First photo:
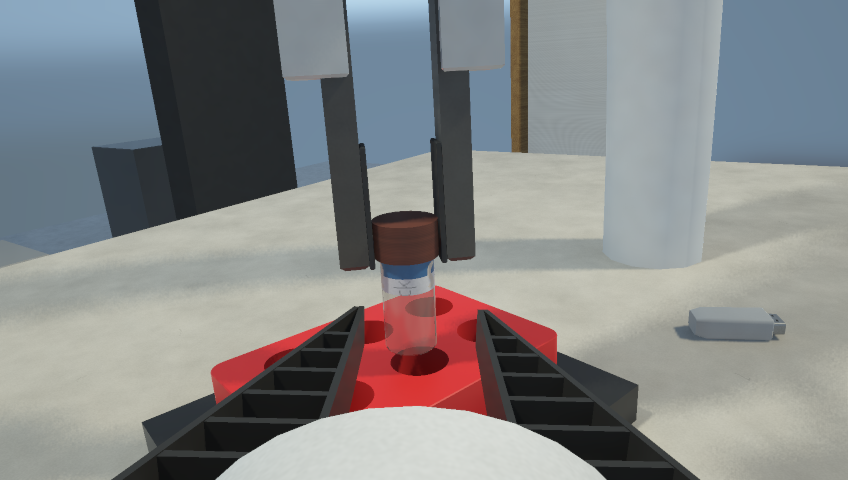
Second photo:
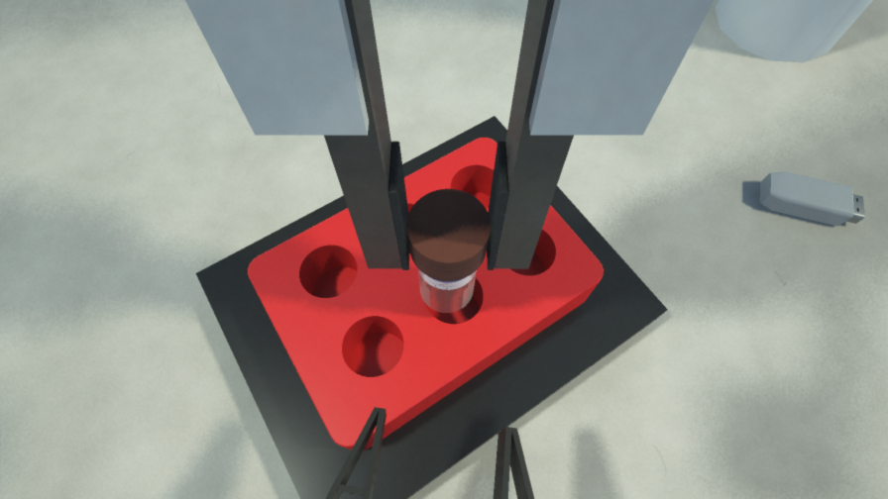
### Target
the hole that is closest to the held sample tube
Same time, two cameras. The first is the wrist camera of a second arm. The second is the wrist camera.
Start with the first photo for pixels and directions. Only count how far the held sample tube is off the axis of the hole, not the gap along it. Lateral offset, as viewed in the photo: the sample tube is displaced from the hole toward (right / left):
Left
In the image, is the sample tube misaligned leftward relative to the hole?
Yes
